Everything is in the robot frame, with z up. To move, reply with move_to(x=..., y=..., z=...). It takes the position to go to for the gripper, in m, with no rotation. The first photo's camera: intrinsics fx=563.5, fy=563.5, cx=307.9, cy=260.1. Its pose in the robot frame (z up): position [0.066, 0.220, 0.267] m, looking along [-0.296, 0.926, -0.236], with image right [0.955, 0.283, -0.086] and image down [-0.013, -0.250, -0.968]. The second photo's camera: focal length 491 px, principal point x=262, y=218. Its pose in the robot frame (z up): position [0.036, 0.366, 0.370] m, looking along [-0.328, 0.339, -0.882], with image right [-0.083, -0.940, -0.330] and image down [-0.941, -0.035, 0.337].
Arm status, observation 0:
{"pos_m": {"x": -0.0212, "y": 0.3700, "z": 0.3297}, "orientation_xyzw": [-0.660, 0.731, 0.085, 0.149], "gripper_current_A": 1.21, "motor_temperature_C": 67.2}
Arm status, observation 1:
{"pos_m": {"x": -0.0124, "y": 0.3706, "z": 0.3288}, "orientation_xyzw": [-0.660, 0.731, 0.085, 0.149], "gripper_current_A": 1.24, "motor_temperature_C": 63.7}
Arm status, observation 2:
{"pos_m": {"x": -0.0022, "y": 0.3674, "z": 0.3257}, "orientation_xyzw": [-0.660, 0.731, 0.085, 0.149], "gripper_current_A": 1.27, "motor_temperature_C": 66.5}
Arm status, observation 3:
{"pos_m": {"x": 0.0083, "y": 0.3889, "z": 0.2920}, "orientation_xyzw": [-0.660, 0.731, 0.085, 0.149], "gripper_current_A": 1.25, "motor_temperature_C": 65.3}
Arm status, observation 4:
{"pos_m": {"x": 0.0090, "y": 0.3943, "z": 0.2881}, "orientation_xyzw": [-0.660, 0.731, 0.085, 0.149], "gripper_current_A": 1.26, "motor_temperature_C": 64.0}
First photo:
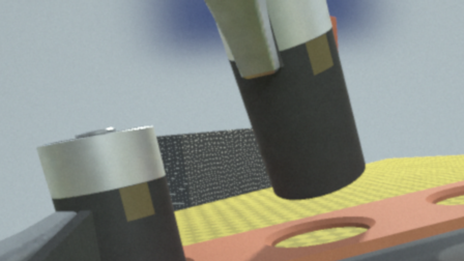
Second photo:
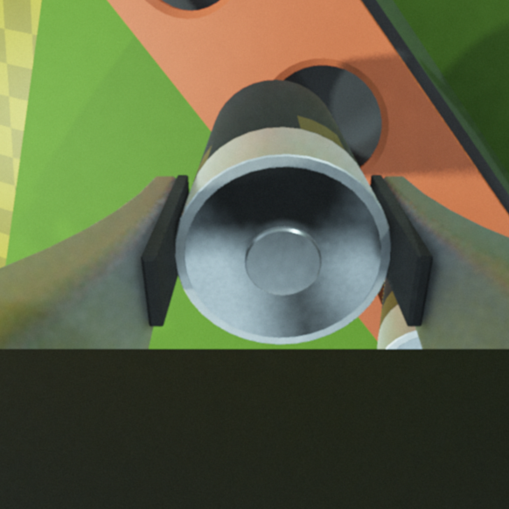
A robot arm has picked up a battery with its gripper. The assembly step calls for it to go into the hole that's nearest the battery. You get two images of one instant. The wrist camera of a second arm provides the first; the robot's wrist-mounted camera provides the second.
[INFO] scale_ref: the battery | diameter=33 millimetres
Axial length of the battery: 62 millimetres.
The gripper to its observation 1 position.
move_to(x=-0.0124, y=0.3706, z=0.3288)
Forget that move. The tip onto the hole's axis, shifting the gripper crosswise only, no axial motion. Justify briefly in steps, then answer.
Now at {"x": 0.0090, "y": 0.3943, "z": 0.2881}
Move by {"x": -0.0002, "y": -0.0095, "z": -0.0005}
x: 0.0090 - 0.0002 = 0.0088
y: 0.3943 - 0.0095 = 0.3848
z: 0.2881 - 0.0005 = 0.2876
Answer: move_to(x=0.0088, y=0.3848, z=0.2876)
